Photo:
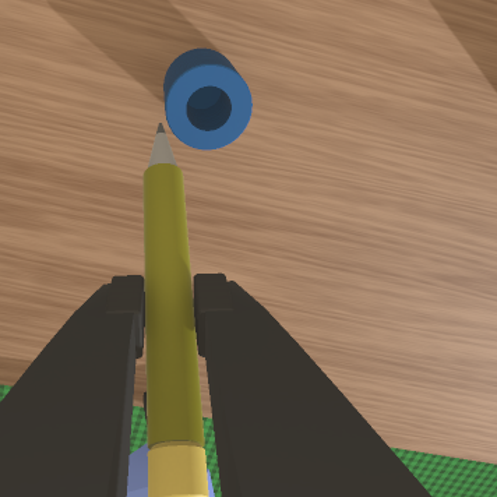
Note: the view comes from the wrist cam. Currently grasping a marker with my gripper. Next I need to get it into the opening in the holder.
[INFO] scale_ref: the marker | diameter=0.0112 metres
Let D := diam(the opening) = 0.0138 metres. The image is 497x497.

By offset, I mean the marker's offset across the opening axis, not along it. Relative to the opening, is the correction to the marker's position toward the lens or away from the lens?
Toward the lens
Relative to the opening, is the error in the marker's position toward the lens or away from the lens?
Away from the lens
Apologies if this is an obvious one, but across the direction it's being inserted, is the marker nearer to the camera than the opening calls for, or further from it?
further
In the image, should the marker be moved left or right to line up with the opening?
Right
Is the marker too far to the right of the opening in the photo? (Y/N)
N
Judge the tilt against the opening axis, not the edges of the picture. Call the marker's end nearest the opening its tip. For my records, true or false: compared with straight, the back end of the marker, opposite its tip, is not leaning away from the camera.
False
